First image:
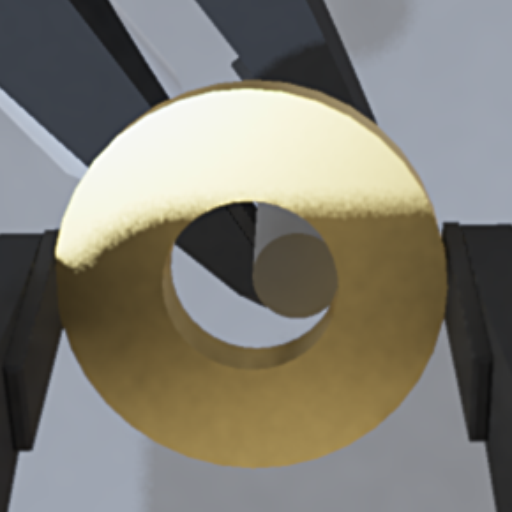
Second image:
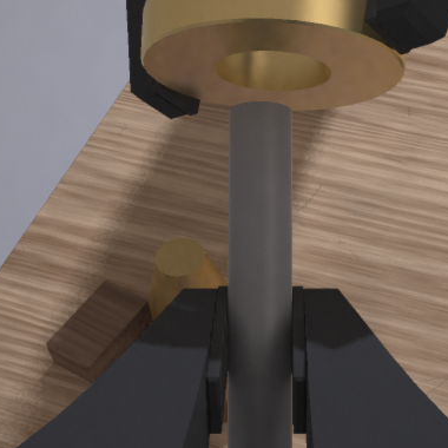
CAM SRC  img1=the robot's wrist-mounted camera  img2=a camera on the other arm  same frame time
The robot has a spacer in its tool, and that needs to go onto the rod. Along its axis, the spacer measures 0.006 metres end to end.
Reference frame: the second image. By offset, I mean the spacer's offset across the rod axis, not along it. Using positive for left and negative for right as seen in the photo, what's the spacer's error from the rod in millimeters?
-1.6 mm
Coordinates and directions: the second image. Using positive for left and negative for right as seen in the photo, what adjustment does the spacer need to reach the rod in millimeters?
+1.6 mm
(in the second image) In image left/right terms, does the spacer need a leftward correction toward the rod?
Yes
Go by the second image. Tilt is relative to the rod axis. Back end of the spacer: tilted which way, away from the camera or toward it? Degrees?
Toward the camera, 1.9°
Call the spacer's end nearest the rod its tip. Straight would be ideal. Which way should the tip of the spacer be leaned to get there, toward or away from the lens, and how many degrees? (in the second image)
Toward the lens, 1.9°
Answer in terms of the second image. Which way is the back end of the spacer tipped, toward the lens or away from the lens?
Toward the lens
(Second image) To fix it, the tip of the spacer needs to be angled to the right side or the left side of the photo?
It needs to be angled to the right side.
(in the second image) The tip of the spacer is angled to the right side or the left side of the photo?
It is angled to the left side.
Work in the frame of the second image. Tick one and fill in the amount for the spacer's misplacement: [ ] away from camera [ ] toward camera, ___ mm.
Toward camera, 3.9 mm
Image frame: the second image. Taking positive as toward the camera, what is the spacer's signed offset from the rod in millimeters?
+3.9 mm
